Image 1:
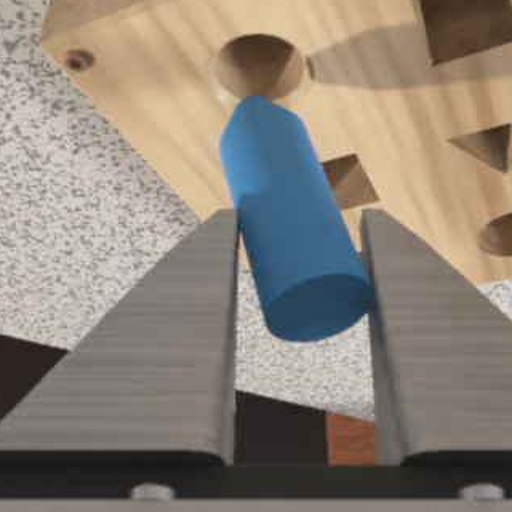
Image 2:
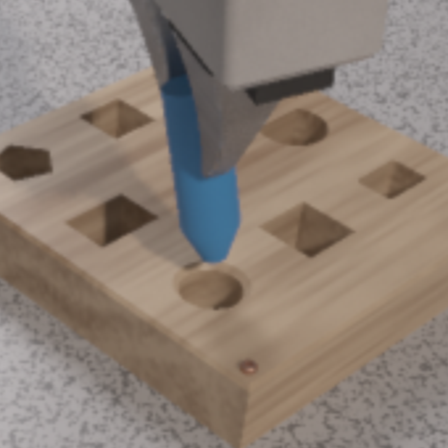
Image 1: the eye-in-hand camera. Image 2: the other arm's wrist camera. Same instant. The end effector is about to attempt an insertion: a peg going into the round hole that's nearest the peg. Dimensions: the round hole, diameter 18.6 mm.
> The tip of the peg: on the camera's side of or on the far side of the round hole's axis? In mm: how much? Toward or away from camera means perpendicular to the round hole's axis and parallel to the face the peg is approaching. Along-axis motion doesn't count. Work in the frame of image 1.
camera's side, 0.8 mm
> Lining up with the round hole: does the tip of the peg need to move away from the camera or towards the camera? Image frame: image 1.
away
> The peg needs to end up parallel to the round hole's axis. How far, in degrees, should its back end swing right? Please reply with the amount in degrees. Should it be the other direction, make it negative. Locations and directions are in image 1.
-13
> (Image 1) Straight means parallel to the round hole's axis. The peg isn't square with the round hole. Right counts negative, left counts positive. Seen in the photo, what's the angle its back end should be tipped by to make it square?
13°
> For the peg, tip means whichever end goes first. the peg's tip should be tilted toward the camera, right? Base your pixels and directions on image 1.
yes
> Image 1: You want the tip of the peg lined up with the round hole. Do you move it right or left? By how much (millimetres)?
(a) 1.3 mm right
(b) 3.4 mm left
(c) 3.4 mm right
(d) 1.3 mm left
a
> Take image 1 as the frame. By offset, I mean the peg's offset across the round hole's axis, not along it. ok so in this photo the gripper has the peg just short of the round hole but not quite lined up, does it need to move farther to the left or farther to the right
farther to the right
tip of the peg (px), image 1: (252, 110)
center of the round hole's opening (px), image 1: (259, 76)
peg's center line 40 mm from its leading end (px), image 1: (305, 267)
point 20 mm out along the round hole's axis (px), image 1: (258, 151)
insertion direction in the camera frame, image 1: [0.00, -0.83, 0.56]
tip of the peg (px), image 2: (214, 257)
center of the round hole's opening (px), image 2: (212, 284)
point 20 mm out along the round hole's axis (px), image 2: (219, 224)
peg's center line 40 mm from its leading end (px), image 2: (196, 115)
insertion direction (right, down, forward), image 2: [-0.03, 0.68, 0.73]
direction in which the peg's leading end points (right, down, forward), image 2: [0.18, 0.78, 0.60]
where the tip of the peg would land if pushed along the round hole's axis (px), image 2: (211, 287)
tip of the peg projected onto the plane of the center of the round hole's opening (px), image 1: (252, 73)
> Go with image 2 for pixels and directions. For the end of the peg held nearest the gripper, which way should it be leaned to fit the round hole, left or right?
right
